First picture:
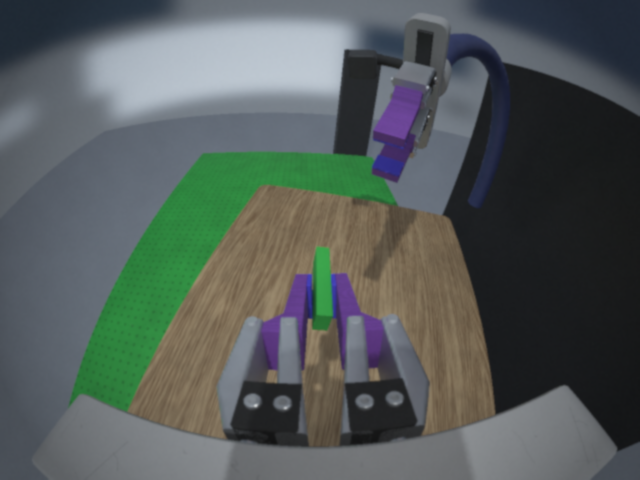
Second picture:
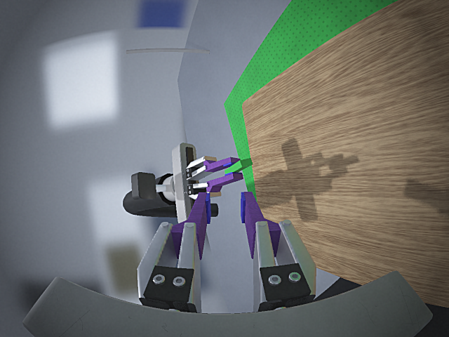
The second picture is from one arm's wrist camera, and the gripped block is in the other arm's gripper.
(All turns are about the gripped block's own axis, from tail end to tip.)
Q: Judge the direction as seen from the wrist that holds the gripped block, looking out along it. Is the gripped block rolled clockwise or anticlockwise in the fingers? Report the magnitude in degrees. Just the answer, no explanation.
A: 10° clockwise
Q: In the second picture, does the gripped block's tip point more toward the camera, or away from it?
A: toward
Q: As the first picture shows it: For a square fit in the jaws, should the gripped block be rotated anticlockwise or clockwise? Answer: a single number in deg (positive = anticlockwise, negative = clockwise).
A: 10
